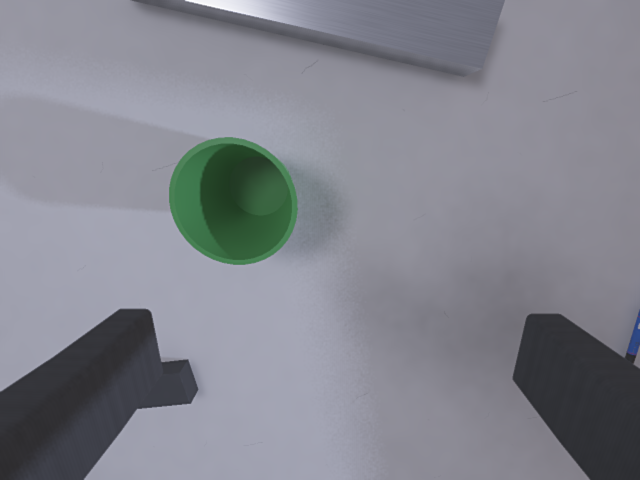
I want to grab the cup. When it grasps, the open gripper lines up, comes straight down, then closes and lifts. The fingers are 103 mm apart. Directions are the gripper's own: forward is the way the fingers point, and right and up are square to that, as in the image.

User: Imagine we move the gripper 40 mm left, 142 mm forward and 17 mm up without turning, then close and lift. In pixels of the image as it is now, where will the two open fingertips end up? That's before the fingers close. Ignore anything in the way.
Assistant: [202, 195] and [348, 195]

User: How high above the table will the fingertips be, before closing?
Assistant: 49 mm

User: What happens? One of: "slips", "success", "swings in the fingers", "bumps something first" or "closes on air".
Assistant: bumps something first
